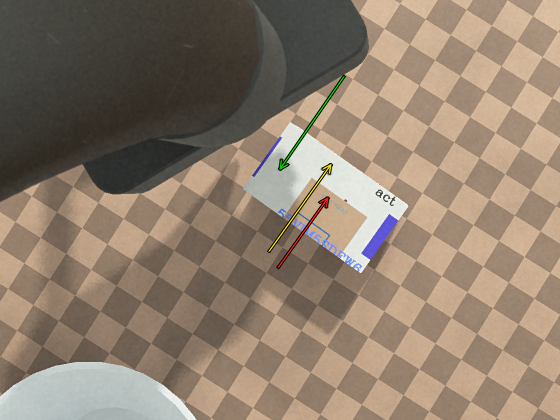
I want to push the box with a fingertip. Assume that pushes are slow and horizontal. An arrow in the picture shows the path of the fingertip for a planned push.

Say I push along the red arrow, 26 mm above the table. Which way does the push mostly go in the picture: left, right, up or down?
up

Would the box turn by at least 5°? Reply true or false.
false
